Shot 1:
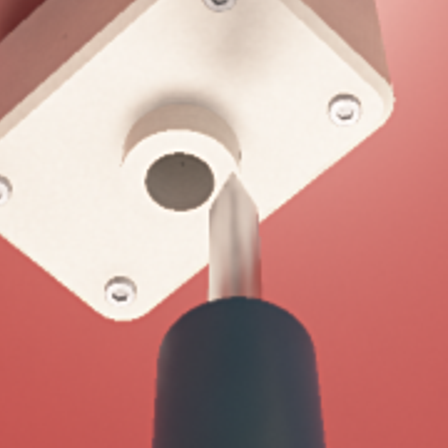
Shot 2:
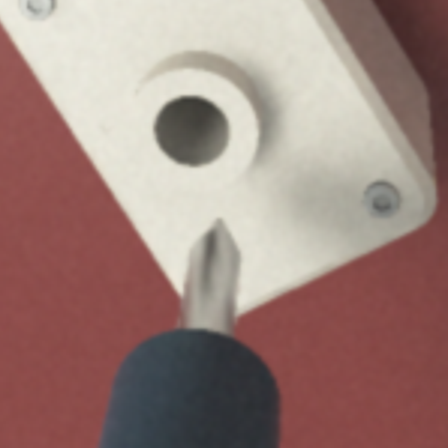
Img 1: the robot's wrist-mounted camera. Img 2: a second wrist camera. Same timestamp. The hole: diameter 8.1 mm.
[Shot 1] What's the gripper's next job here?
Tilt the held tool's back end 2.6° away from the camera, pivoting on its leading end. Shift the held tool 6 mm left and 5 mm away from the camera. Then slide it straight in.
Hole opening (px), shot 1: (179, 182)
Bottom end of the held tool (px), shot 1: (232, 175)
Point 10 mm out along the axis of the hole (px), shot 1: (175, 234)
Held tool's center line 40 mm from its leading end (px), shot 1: (238, 427)
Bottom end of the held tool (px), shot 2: (220, 220)
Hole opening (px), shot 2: (191, 131)
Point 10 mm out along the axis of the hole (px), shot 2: (179, 169)
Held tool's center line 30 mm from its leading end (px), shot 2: (197, 390)
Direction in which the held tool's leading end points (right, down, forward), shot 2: [0.11, -0.27, 0.96]
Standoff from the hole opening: 6 mm
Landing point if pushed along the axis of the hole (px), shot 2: (226, 194)
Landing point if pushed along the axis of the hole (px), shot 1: (233, 144)

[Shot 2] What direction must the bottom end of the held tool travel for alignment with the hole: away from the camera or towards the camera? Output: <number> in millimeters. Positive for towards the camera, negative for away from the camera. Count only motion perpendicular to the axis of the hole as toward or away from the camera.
6

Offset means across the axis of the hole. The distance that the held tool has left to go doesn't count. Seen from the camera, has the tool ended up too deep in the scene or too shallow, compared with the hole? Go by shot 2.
Too deep
